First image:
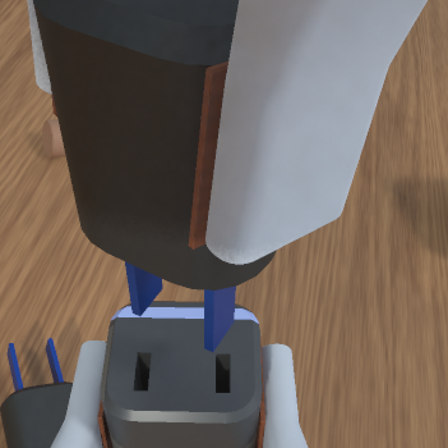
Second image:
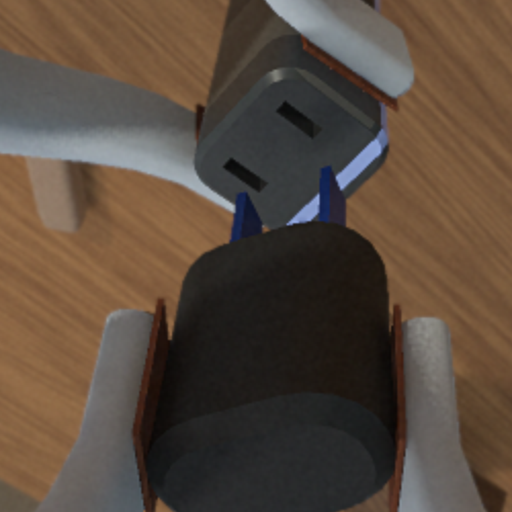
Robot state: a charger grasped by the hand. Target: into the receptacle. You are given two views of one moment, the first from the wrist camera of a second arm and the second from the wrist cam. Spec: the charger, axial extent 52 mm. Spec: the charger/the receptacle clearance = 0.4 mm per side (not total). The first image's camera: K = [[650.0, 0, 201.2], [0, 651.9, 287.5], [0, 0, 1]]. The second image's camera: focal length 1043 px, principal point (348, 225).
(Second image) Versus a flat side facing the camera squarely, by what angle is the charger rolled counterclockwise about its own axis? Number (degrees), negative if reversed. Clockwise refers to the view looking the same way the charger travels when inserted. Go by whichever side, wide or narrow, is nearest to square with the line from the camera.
25.3
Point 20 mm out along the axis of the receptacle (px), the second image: (262, 227)
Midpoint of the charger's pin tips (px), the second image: (291, 195)
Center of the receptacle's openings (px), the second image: (271, 148)
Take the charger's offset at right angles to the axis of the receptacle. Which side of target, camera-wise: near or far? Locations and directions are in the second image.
Far.
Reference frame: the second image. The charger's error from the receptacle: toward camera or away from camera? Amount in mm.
Away from camera, 2.5 mm.
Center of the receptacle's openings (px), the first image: (182, 372)
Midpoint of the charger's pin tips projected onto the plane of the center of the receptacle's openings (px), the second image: (293, 164)
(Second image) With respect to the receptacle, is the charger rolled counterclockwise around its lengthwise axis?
No
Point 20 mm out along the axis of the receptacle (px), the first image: (178, 293)
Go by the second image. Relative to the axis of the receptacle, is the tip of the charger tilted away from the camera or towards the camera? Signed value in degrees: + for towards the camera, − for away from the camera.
0.0
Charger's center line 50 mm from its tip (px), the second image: (270, 464)
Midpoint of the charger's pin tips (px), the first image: (182, 319)
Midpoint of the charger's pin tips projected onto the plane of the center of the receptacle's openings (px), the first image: (184, 349)
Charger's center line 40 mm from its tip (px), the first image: (172, 91)
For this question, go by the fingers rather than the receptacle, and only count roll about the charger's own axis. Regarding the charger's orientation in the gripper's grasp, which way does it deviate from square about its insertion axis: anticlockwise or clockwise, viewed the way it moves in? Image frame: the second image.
Anticlockwise
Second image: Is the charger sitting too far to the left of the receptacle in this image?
No
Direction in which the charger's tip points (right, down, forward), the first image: [0.00, 0.63, 0.78]
